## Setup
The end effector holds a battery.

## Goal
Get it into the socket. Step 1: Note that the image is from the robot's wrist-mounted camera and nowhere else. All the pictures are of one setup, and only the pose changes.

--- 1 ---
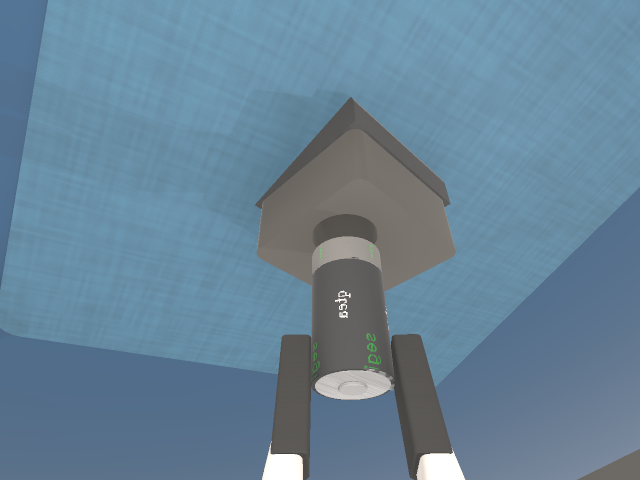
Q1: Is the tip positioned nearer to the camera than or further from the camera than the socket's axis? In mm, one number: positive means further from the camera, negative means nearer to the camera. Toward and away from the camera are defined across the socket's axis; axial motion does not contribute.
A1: 0.0
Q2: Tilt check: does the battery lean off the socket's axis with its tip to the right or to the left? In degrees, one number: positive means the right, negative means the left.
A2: 0
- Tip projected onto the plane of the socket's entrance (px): (344, 236)
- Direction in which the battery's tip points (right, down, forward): [0.00, -0.77, 0.64]

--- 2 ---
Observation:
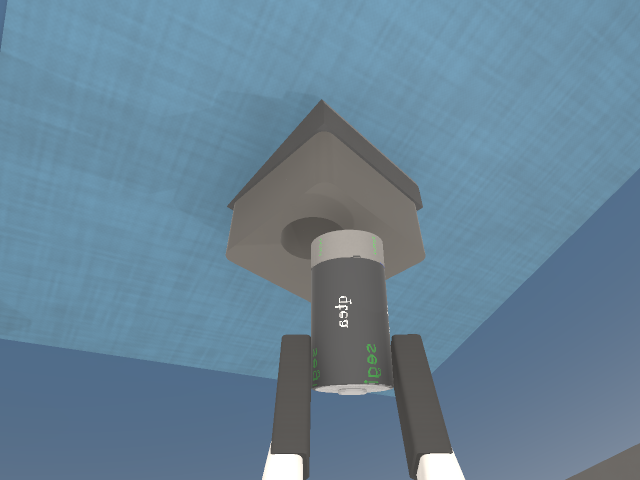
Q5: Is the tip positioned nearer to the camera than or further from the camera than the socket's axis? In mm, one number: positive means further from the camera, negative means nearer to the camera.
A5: -9.1
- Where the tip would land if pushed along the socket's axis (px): (345, 223)
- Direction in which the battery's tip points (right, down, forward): [-0.01, -0.91, 0.43]

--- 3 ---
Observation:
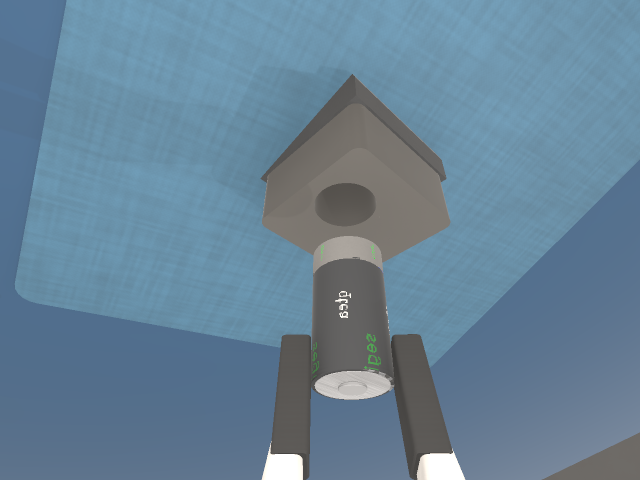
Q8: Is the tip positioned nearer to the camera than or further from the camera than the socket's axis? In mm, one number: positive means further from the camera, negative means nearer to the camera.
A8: 0.0
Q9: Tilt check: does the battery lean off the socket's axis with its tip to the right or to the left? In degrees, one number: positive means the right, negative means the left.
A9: 0
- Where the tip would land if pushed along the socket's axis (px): (345, 205)
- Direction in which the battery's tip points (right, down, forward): [0.01, -0.77, 0.64]
